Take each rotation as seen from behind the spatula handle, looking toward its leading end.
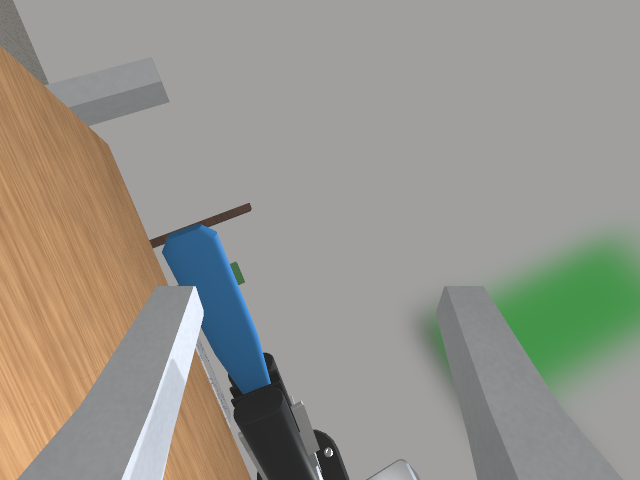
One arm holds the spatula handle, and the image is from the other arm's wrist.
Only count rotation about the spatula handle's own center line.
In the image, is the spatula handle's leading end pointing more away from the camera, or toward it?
toward
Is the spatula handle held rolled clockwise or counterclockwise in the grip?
clockwise
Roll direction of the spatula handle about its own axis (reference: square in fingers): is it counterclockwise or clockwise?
clockwise
